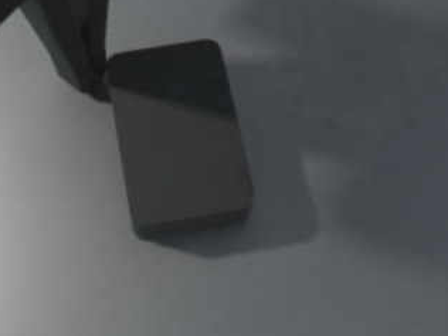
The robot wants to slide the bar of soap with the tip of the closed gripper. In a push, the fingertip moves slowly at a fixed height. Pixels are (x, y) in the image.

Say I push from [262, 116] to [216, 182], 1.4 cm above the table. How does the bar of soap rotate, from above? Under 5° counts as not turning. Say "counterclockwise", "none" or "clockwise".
clockwise
